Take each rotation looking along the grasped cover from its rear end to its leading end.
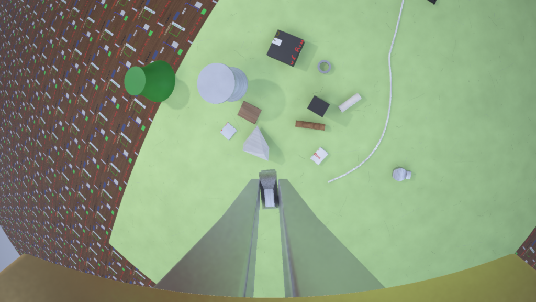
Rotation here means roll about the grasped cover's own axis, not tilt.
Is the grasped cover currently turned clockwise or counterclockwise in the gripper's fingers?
Counterclockwise
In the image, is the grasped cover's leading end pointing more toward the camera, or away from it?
Away
